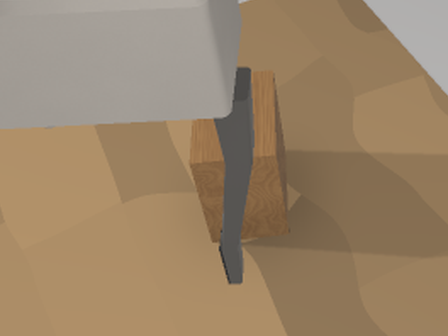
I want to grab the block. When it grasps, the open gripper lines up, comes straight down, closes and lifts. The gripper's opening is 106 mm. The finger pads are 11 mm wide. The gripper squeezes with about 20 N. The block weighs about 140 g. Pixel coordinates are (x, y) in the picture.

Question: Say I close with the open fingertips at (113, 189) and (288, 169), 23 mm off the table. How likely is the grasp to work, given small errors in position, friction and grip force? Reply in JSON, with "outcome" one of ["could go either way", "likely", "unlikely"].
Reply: {"outcome": "likely"}
